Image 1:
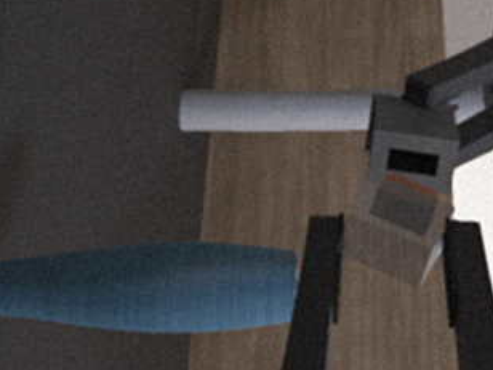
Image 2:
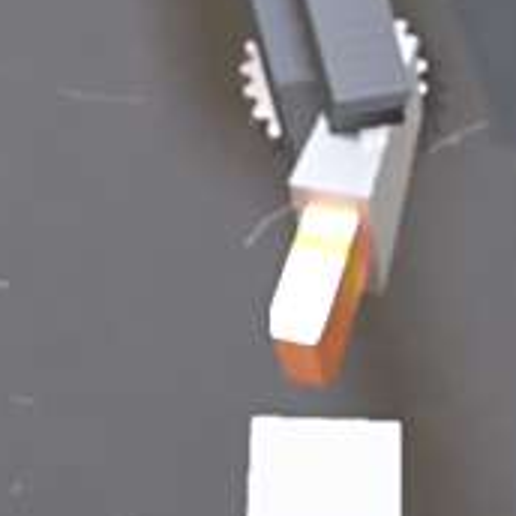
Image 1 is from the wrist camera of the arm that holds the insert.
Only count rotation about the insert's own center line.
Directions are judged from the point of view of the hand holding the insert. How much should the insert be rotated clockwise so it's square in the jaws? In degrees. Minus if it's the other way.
-18
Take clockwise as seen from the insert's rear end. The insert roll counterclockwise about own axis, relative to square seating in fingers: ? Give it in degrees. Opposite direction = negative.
-18
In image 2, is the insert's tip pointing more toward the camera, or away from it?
Toward
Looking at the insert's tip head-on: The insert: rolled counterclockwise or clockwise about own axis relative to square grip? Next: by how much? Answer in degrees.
18° counterclockwise
